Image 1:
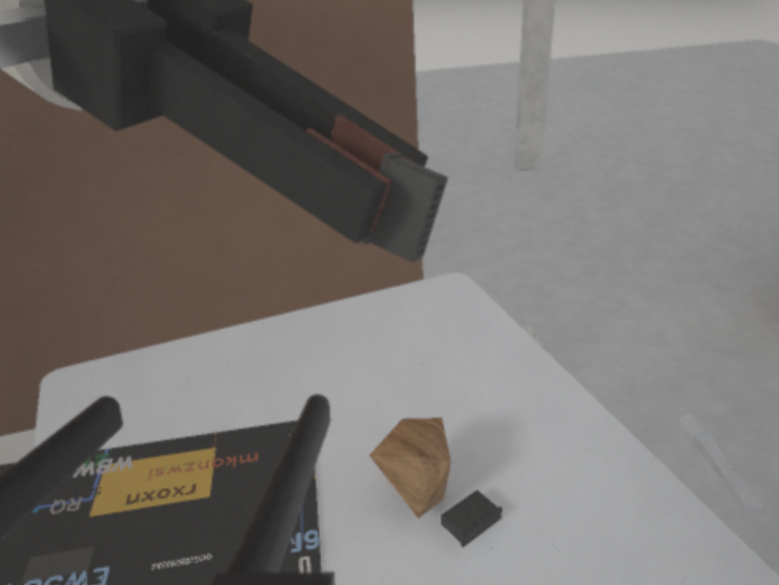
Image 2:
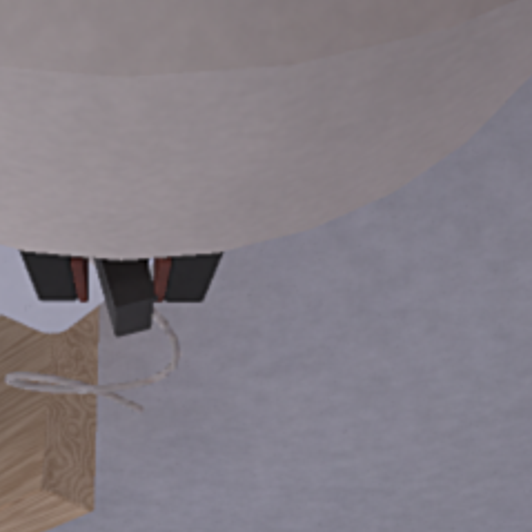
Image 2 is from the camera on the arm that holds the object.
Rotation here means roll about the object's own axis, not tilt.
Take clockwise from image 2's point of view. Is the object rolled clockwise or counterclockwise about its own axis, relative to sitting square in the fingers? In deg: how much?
counterclockwise, 15 deg
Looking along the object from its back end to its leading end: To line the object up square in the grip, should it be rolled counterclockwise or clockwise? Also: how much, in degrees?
clockwise, 15 deg
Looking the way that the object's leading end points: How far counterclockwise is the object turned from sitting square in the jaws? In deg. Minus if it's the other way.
15
